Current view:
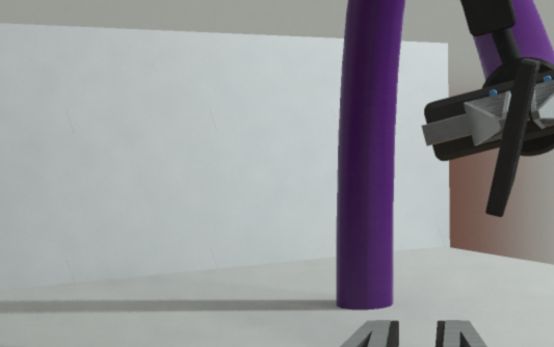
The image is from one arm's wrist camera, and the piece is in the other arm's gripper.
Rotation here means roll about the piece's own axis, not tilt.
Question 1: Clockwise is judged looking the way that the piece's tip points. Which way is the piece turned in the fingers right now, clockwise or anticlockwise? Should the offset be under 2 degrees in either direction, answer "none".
Anticlockwise
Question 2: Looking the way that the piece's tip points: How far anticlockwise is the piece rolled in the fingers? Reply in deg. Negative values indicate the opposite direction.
27.0
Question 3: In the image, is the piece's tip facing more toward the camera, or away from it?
Toward
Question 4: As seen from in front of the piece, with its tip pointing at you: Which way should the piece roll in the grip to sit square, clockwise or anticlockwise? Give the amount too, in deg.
Anticlockwise, 27.0 degrees
